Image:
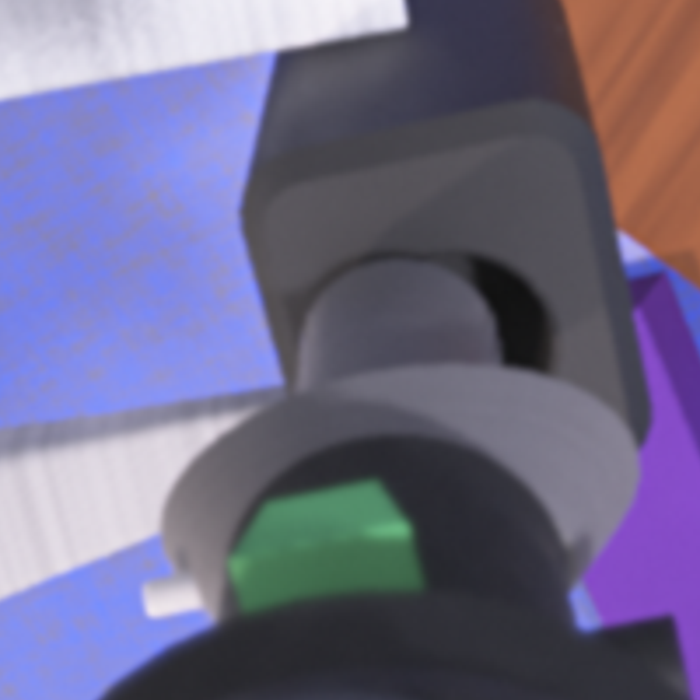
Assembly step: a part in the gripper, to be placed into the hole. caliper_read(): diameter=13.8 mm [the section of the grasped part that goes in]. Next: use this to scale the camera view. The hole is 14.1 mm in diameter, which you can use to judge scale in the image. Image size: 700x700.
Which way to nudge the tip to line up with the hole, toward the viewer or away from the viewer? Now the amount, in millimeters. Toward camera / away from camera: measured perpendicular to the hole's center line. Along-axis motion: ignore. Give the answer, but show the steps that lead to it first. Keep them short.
Tip at (400, 346), hole at (455, 349)
Gap along the axis ≈ 2.7 mm
Pushed straight in, it lands at (400, 331)
Its miss has a component of 18.3 px toward the viewer
Scale that way ≈ 12.75 px/mm
Offset = 18.3 / 12.75 = 1.4 mm
Answer: Away, 1.4 mm
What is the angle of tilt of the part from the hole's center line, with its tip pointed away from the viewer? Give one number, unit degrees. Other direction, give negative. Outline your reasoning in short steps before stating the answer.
If it were straight, the part would be seen about 24° from end-on
It's seen about 24° from end-on
Its rear end leans 24 - 24 = 0°
Answer: 0
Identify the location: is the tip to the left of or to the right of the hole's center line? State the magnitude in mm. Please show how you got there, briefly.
Tip at (400, 346), hole at (455, 349)
Gap along the axis ≈ 2.7 mm
Pushed straight in, it lands at (400, 331)
Its miss has a component of 54.7 px to the left
Scale that way ≈ 13.99 px/mm
Offset = 54.7 / 13.99 = 3.9 mm
Answer: Left, 3.9 mm
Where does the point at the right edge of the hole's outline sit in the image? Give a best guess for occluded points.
(553, 348)
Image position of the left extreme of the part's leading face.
(306, 347)
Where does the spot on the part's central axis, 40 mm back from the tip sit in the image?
(396, 661)
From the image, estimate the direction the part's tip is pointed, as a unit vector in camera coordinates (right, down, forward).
[-0.02, -0.41, 0.91]
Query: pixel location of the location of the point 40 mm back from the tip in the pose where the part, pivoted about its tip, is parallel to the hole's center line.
(393, 666)
